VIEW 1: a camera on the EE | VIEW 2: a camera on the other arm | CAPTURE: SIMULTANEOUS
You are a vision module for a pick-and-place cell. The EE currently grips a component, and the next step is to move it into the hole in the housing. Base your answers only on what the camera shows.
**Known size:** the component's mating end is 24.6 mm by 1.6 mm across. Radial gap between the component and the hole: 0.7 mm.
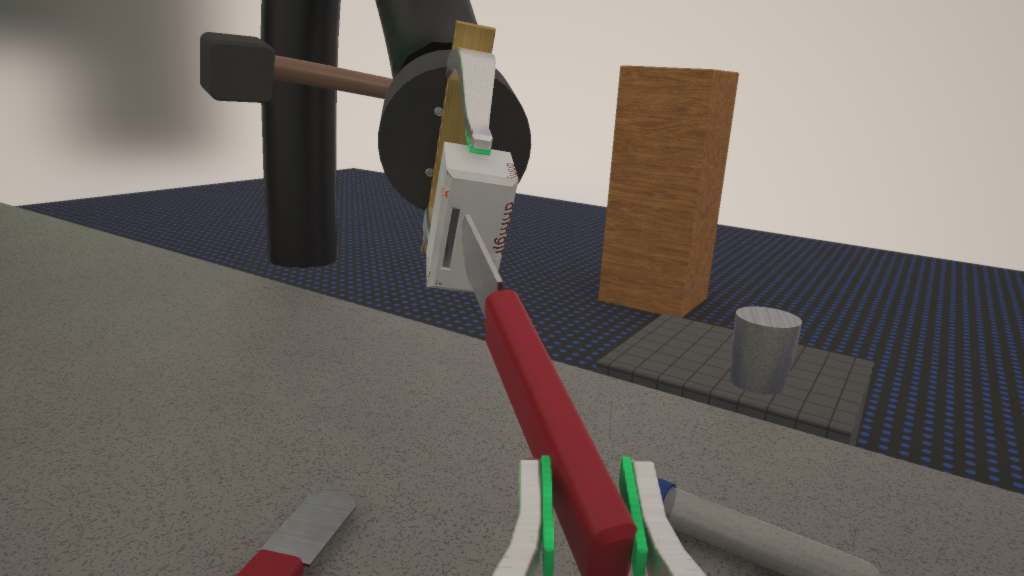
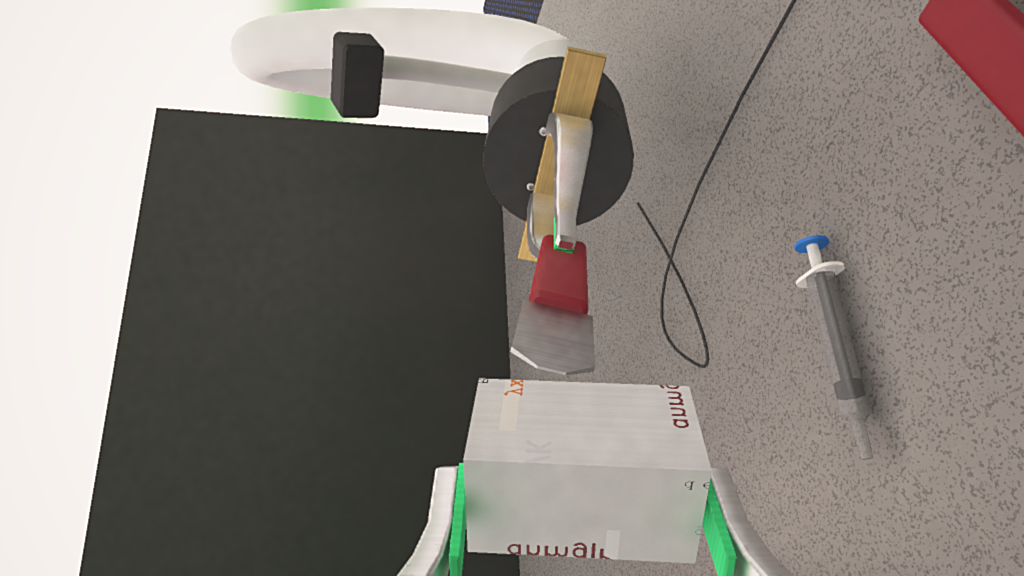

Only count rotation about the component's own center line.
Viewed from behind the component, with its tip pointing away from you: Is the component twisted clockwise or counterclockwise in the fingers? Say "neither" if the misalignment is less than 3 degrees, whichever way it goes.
neither

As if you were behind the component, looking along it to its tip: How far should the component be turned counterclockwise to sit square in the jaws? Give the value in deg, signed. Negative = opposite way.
1.0

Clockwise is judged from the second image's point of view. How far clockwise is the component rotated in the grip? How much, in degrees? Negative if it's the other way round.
-1.0

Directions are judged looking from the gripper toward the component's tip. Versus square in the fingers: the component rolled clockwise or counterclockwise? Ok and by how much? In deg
Clockwise, 1.0 degrees
